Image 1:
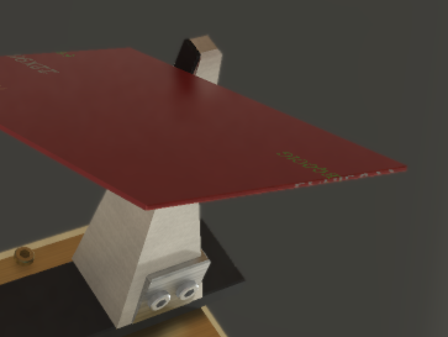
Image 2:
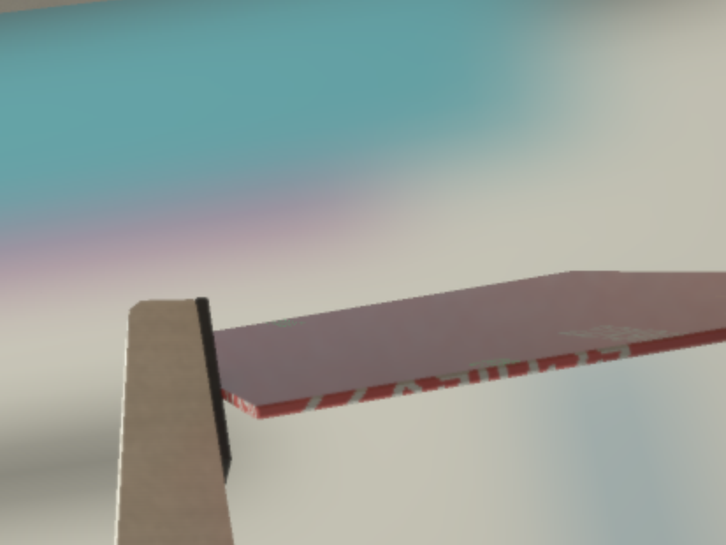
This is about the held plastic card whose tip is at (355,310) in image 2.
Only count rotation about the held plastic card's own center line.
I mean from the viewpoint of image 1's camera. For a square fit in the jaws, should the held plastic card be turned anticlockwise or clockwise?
Anticlockwise

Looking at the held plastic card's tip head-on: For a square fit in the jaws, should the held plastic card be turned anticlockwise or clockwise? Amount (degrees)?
Anticlockwise, 8°

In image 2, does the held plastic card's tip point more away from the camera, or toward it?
Away

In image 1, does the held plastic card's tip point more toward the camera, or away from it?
Toward
